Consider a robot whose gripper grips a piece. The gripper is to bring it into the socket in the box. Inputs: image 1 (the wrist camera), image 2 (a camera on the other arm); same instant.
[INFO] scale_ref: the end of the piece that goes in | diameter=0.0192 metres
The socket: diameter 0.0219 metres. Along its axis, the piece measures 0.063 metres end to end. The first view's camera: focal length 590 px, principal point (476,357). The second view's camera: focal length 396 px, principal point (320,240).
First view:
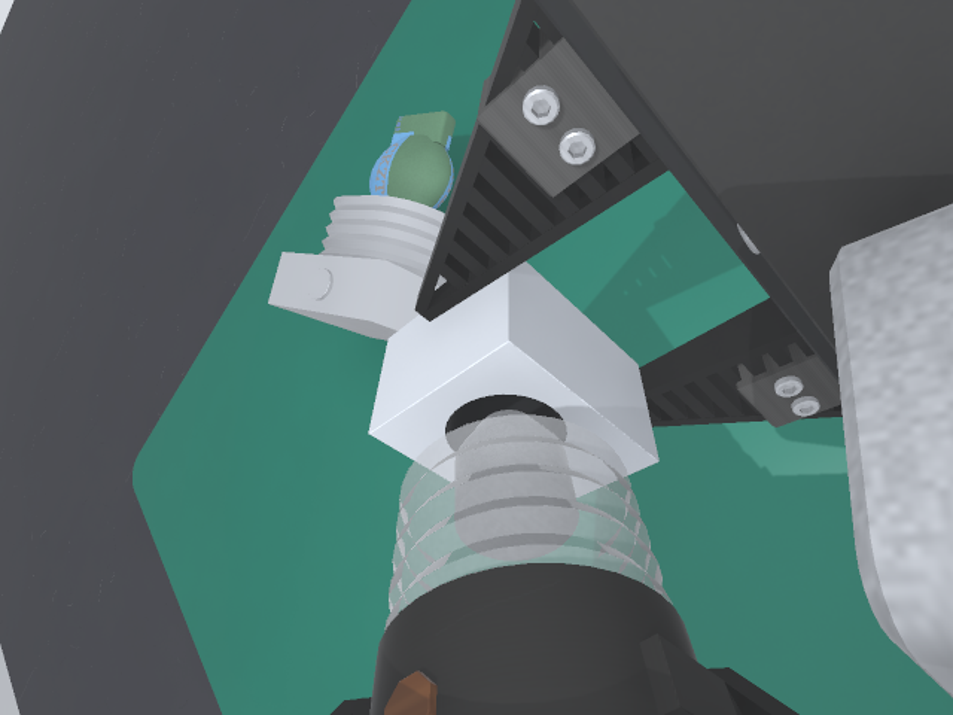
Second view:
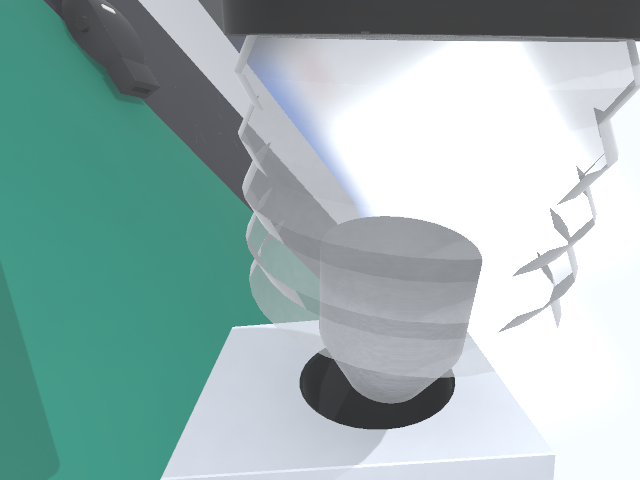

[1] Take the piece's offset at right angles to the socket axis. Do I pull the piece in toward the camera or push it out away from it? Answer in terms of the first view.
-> Push it out away from the camera, 2.0 mm.
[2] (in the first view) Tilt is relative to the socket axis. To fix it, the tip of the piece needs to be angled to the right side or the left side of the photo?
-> It needs to be angled to the right side.
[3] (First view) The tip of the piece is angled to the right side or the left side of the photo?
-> It is angled to the left side.
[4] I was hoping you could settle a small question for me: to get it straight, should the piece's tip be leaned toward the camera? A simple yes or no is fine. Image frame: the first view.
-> Yes
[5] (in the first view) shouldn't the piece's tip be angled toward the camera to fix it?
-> yes
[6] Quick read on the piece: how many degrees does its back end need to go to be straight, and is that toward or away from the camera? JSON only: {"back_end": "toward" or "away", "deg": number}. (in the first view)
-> {"back_end": "away", "deg": 12}
